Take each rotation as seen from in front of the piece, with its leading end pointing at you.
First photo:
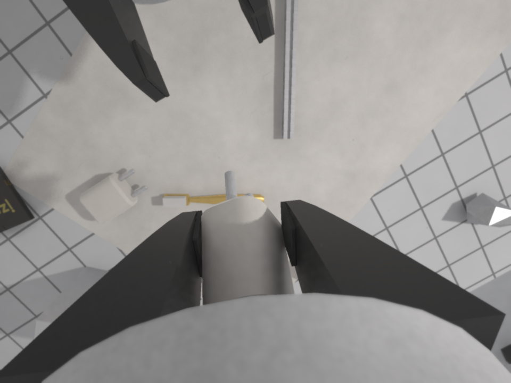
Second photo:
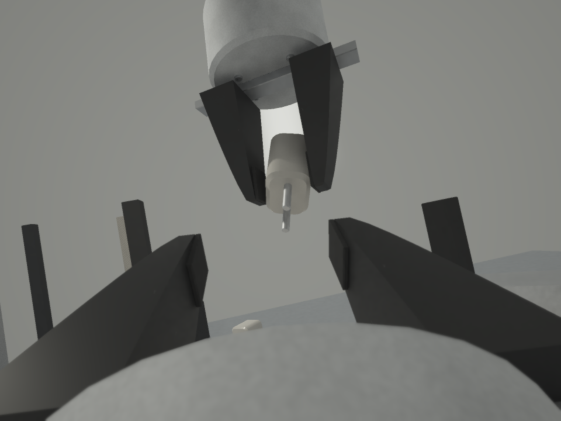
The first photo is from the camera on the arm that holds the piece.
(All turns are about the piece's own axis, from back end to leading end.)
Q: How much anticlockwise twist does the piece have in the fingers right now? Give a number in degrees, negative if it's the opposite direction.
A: -23
